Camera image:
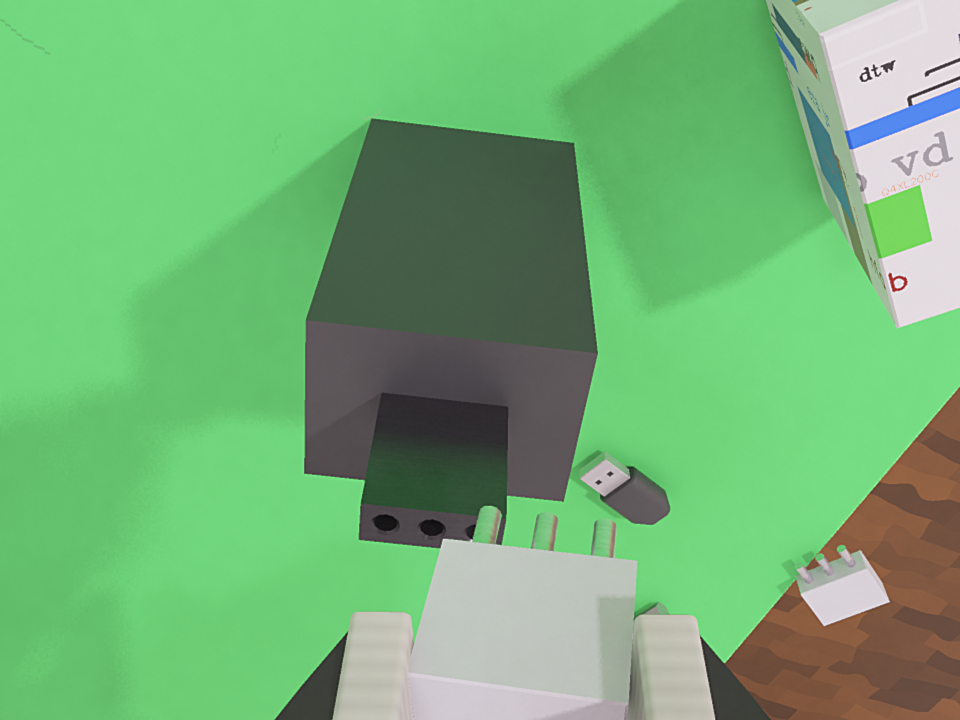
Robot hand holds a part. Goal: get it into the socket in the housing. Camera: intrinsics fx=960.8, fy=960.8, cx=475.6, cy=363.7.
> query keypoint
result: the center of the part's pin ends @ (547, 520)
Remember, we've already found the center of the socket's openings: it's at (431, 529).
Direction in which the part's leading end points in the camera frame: [0.18, -0.60, 0.78]
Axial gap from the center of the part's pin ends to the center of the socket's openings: 21.2 mm
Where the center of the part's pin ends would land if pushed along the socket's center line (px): (544, 422)
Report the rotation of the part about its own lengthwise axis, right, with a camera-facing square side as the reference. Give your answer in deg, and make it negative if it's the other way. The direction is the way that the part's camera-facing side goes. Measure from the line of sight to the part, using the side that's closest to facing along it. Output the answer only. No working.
-5.9
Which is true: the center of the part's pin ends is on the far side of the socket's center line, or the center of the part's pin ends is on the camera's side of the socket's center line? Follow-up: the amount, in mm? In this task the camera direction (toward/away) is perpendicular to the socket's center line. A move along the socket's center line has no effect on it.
Camera's side, 24.9 mm
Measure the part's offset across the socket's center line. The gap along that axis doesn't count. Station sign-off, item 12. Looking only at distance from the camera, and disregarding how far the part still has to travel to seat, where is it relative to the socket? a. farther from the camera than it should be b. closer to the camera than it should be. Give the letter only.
b
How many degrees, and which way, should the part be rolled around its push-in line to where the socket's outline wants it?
8.1° clockwise.
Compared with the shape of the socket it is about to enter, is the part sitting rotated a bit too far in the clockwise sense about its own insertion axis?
No
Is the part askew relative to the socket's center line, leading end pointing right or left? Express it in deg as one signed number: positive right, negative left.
8.1
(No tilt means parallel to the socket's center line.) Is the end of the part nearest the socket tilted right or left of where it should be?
right
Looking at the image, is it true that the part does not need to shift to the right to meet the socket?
Yes
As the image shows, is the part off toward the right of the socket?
Yes
